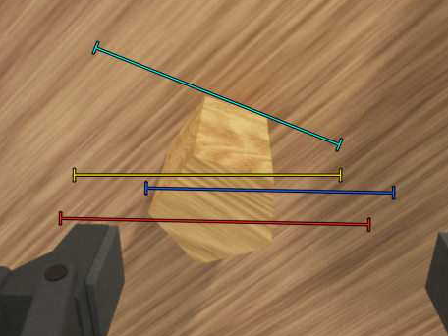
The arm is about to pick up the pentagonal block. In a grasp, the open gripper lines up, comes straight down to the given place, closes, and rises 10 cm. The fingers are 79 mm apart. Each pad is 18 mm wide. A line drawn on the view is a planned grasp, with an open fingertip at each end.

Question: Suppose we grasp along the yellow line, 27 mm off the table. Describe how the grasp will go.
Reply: It's held firmly, and lifts cleanly.
